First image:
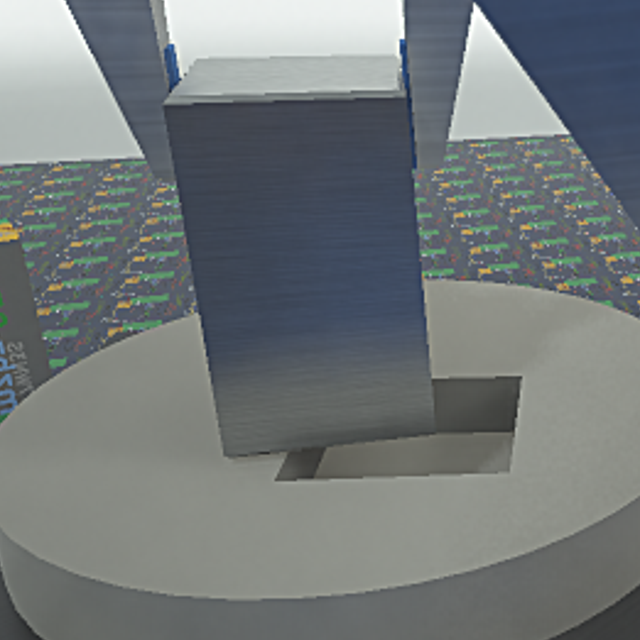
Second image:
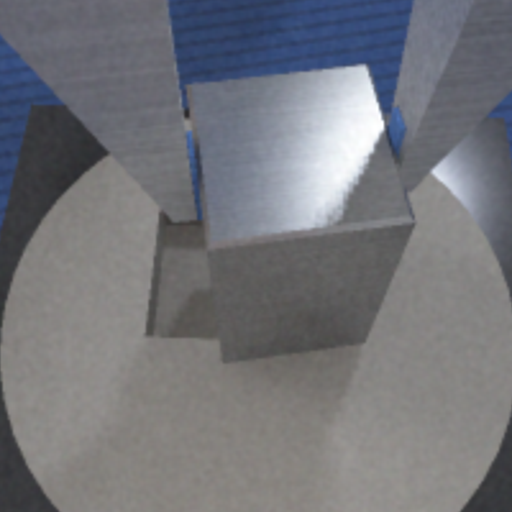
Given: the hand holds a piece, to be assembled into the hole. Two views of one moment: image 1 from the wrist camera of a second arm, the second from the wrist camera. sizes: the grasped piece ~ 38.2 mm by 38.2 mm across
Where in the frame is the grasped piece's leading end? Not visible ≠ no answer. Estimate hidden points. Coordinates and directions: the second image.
(282, 289)
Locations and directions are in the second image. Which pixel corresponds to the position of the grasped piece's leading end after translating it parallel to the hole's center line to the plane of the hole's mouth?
(282, 291)
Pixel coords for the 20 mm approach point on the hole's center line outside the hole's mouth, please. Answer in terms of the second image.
(224, 235)
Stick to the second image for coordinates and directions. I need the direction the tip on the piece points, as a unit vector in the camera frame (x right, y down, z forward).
[0.00, 0.48, 0.88]
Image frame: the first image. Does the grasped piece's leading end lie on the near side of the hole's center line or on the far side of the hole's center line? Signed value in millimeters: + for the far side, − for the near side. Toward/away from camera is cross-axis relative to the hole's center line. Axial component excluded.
9.8
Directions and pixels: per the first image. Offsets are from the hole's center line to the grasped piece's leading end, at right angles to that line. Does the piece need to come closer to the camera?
Yes.
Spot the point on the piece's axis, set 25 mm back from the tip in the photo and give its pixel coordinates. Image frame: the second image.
(285, 248)
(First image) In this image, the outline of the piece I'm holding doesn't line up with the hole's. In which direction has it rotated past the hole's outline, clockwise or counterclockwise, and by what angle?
Counterclockwise, 10°.
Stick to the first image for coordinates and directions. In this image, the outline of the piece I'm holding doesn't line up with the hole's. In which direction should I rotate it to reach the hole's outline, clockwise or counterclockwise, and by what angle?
Clockwise, 10°.
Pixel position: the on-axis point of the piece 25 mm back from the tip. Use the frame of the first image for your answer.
(320, 292)
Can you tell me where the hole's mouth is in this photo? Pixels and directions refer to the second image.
(227, 268)
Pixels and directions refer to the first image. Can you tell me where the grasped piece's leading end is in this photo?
(335, 405)
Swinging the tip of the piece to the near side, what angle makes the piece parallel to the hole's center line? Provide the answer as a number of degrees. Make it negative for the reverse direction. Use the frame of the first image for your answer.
0
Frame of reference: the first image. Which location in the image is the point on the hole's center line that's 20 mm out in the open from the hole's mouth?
(401, 333)
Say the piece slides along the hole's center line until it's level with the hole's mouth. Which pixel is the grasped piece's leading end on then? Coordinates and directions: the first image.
(335, 411)
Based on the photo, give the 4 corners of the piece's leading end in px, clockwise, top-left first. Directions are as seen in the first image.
(247, 377), (421, 360), (430, 435), (231, 458)
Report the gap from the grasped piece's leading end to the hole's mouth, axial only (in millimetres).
1.5
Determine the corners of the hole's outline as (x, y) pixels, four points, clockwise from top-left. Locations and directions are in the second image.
(160, 202), (301, 206), (301, 342), (144, 336)
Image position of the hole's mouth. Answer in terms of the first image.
(410, 423)
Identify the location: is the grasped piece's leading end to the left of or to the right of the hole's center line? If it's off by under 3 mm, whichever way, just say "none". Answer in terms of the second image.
Right
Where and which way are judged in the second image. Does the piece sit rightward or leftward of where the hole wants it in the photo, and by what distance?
Rightward, 15.5 mm
